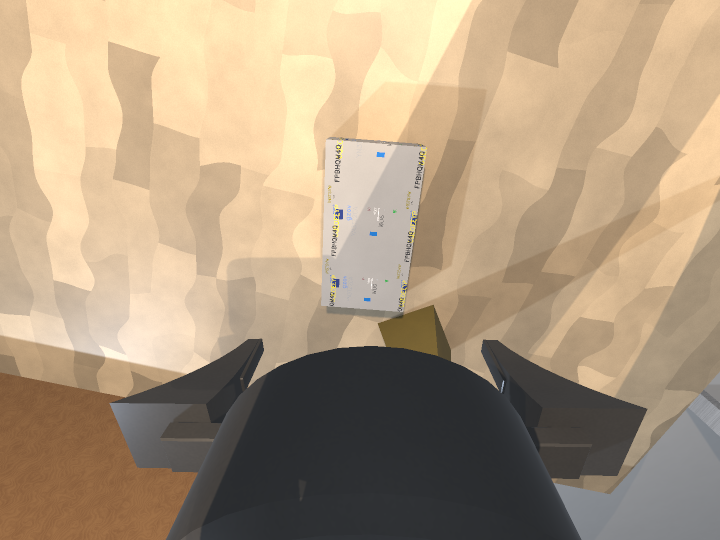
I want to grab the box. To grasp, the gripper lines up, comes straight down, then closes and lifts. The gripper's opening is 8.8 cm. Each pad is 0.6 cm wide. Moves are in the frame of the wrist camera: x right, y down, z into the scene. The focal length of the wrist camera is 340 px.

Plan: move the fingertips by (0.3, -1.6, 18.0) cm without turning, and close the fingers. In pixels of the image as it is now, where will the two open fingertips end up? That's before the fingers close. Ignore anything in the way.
(321, 285) and (415, 285)

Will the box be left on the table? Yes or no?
No

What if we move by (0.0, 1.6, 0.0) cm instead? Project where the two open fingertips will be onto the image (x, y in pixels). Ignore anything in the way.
(263, 384) and (481, 386)

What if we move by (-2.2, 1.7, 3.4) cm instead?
(238, 362) and (412, 363)

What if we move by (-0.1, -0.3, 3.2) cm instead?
(278, 325) and (455, 325)

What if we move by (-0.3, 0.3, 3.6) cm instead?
(276, 334) and (449, 334)
